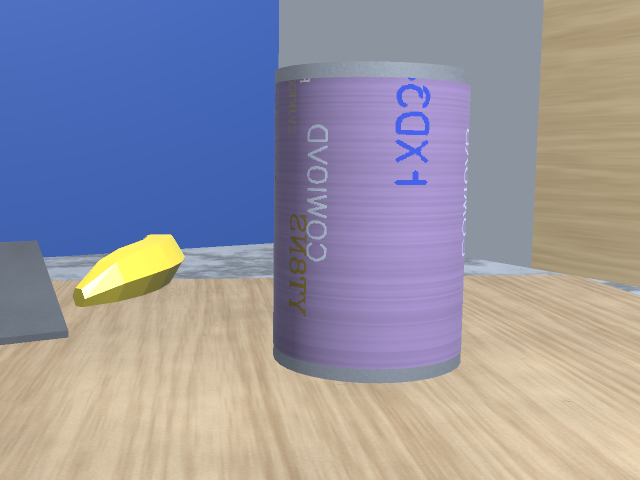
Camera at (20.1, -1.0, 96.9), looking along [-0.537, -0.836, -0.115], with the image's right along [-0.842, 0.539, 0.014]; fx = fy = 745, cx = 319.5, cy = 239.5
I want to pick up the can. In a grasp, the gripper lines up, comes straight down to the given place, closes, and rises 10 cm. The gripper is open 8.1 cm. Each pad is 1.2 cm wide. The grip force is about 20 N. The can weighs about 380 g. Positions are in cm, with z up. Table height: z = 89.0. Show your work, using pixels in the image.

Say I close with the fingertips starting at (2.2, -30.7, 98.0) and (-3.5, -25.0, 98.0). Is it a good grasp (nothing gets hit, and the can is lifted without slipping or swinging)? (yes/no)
Open fingertips: (299, 129) and (478, 130)
Their height above the table: 9.0 cm
Way in: clear.
Between the pads: nothing. They close 0.7 cm to the side of it.
Answer: no
